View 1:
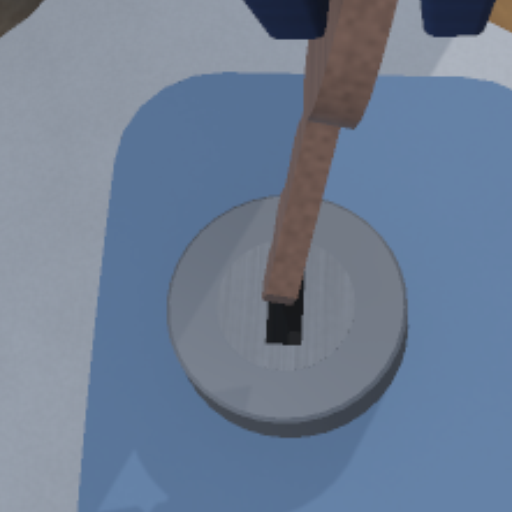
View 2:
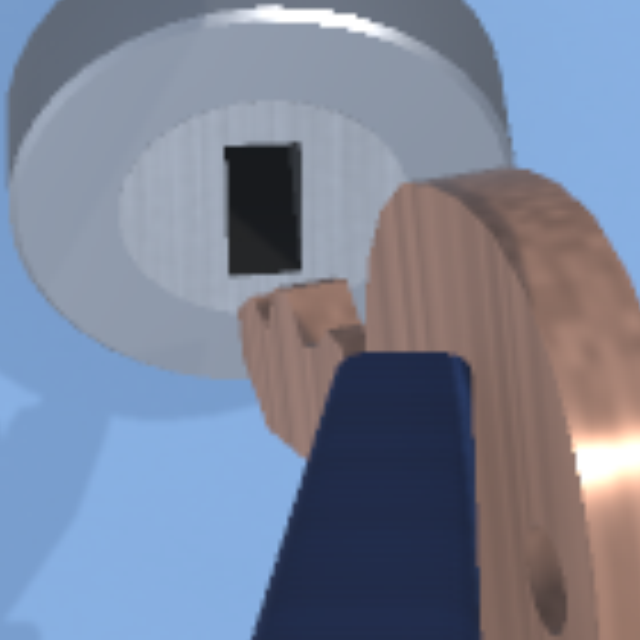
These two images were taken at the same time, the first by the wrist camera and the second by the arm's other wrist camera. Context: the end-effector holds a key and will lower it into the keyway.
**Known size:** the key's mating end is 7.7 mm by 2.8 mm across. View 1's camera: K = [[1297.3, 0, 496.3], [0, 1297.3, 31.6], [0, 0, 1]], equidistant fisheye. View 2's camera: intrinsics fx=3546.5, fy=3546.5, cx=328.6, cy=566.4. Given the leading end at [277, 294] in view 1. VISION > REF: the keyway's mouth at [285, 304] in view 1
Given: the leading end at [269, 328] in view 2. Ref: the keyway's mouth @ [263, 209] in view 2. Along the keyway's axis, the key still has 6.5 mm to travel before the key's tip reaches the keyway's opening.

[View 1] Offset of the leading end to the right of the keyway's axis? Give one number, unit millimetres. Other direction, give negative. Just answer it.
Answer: -0.6
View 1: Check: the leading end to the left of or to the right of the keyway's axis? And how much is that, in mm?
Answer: left, 0.6 mm
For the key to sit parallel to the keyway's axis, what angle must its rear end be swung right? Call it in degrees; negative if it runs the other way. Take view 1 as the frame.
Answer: -22
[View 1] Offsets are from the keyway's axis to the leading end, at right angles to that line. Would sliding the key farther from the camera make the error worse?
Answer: No
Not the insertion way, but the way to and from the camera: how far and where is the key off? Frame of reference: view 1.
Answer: 1.2 mm too close to the camera
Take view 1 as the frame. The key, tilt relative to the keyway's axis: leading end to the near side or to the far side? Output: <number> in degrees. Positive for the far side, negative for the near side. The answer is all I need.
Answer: -28
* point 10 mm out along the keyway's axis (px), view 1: [276, 267]
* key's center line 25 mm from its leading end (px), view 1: [333, 63]
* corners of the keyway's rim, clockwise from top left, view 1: [270, 263], [305, 264], [301, 345], [265, 344]
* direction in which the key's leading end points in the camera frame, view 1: [-0.27, 0.87, 0.42]
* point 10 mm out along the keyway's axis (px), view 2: [277, 363]
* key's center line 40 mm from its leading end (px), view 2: [577, 555]
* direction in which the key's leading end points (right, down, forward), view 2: [-0.29, -0.26, 0.92]
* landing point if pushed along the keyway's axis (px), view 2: [260, 231]
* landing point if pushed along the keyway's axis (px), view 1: [283, 317]
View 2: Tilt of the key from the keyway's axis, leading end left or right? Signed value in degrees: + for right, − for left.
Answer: -15
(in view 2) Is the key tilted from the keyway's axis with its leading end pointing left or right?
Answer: left
